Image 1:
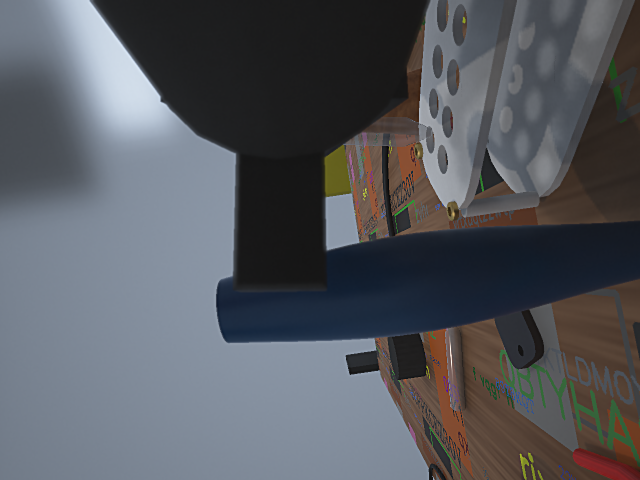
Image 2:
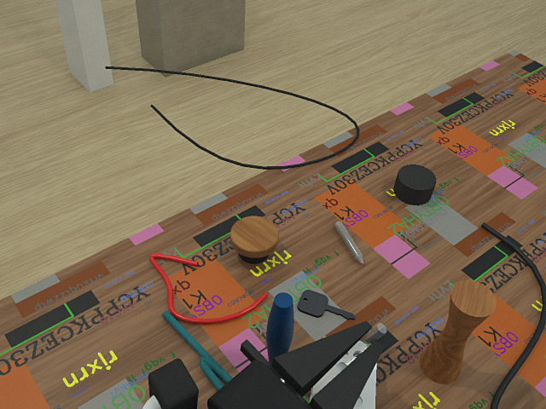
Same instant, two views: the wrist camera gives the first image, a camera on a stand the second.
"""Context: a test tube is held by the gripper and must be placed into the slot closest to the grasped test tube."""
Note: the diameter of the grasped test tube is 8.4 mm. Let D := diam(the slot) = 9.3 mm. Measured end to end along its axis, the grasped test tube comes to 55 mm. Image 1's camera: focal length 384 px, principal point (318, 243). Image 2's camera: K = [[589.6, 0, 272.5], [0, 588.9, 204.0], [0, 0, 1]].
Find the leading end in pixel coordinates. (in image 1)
(431, 132)
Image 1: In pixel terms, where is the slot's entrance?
(447, 121)
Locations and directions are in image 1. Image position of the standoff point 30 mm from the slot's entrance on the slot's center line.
(346, 137)
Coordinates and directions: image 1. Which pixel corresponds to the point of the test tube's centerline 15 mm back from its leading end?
(381, 131)
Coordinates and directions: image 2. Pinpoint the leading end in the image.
(339, 361)
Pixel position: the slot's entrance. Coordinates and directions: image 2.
(341, 367)
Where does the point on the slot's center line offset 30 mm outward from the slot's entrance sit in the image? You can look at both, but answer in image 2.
(347, 346)
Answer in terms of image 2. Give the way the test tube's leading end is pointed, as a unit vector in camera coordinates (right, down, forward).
[-0.48, 0.61, 0.63]
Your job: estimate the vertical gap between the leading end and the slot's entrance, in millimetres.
5.2
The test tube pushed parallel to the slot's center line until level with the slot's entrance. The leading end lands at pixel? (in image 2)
(339, 365)
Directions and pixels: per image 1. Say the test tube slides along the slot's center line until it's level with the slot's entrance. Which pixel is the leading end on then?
(449, 130)
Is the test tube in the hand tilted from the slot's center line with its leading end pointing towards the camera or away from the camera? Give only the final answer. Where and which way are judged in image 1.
Towards
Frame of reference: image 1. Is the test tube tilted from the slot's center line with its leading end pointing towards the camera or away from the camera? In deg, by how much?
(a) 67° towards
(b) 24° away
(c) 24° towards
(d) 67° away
c
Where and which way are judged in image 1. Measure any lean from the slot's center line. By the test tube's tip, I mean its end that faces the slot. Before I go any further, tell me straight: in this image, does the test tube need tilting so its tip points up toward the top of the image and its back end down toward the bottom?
Yes
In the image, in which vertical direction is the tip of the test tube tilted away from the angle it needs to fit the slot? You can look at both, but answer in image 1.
Down
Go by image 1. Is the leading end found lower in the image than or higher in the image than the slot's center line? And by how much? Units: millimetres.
2.4 mm lower
